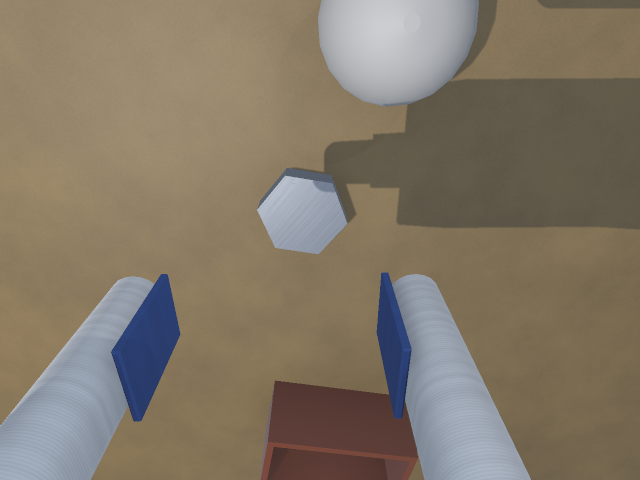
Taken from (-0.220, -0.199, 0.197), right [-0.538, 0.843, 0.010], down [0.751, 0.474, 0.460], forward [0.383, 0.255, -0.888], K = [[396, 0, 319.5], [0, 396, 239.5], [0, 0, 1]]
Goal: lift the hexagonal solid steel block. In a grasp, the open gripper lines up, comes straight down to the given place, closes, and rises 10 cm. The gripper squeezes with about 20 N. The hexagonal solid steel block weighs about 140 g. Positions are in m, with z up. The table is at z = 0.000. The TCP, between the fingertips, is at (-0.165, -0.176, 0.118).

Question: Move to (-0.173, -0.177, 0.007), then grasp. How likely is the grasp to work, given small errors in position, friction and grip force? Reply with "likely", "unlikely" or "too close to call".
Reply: unlikely
